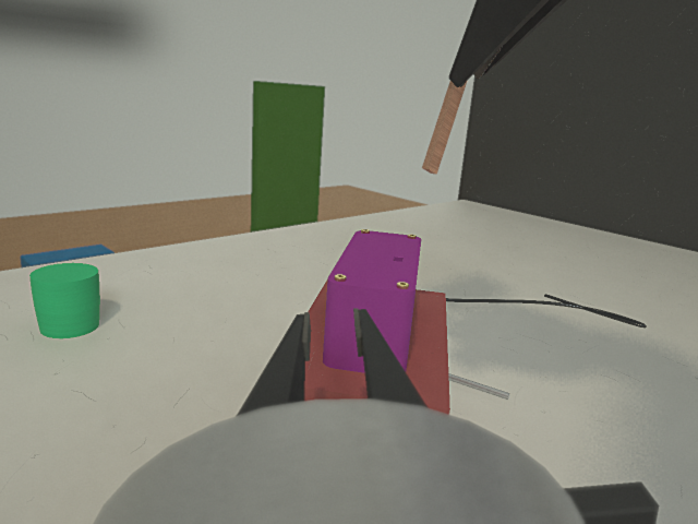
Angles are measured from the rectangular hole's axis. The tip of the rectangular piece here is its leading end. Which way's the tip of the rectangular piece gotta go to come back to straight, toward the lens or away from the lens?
Away
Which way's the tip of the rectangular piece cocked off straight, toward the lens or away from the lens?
Toward
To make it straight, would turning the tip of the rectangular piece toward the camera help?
No
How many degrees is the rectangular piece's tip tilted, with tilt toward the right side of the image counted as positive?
-11.7°
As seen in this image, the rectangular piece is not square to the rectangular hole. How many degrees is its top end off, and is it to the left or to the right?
11.7 degrees, to the right
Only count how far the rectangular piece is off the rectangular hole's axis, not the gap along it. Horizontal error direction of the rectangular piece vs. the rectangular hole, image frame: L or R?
R
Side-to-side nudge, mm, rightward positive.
-9.9 mm
